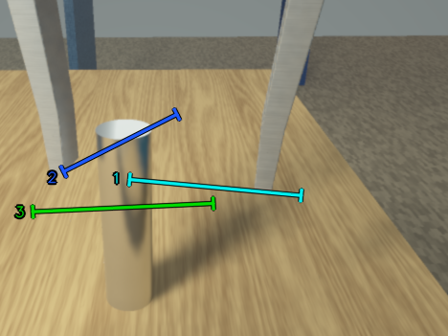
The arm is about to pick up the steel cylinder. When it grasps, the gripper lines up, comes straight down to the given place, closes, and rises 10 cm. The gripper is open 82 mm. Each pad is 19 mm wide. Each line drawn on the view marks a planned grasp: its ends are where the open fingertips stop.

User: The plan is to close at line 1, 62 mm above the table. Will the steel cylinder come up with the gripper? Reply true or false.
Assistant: false
